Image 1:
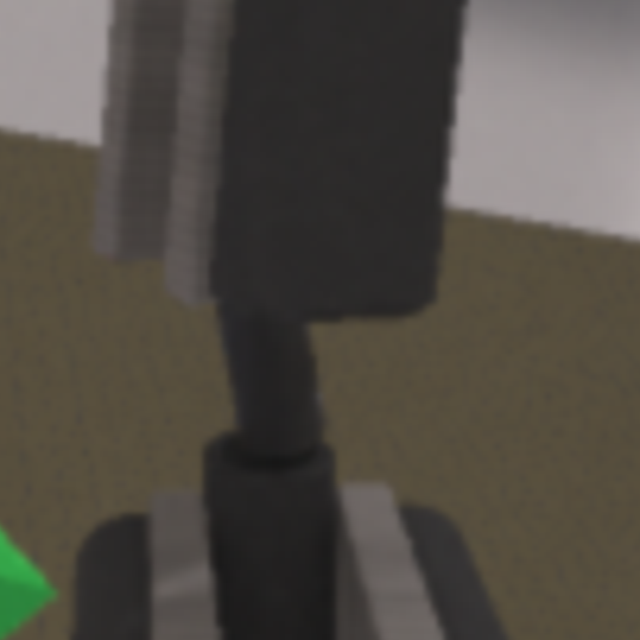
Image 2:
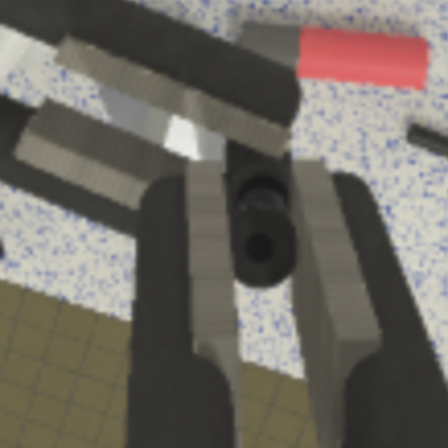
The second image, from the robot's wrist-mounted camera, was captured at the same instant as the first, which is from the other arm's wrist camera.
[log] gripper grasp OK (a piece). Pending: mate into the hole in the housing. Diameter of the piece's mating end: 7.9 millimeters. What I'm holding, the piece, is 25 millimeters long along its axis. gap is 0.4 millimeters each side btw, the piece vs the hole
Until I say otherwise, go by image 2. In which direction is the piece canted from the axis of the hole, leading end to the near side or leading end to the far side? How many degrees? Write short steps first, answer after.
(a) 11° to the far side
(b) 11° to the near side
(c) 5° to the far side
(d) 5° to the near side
If it were straight, the piece would be seen about 21° from end-on
It's seen about 10° from end-on
Its back end leans 21 - 10 = 11° to the near side, so its leading end points to the far side
Answer: a
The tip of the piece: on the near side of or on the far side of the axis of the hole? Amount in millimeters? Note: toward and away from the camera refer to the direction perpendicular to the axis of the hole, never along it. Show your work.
Image 2: leading end at (263, 213), hole at (263, 201)
Image 1: leading end at (282, 431), hole at (268, 450)
Let g be the gap along the axis, d the offset away from image 2's camera, and s the offset to the right in image 2
s ≈ -0.3 mm
In image 2 it looks 1.8 mm out along the axis: 0.34 g + 0.94 d = 1.8
In image 1 it looks 1.6 mm out along the axis: 0.9 g + 0.24 d + 0.35 s = 1.6
Solving: g = 1.5 mm, d = 1.4 mm
Answer: 1.4 mm to the far side
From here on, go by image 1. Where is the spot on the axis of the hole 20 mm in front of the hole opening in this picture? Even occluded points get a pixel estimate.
(264, 236)
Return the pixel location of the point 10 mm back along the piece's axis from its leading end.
(265, 333)
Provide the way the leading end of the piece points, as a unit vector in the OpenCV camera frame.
[0.18, 0.92, 0.34]
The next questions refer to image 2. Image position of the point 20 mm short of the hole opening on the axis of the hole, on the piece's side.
(269, 252)
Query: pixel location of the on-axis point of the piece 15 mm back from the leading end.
(261, 232)
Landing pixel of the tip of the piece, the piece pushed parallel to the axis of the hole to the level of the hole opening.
(262, 210)
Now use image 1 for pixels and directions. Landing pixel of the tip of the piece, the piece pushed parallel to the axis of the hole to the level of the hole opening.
(282, 447)
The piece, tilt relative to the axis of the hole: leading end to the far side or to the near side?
Far side
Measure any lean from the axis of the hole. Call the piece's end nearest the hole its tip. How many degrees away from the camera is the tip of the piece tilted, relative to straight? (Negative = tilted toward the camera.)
8°
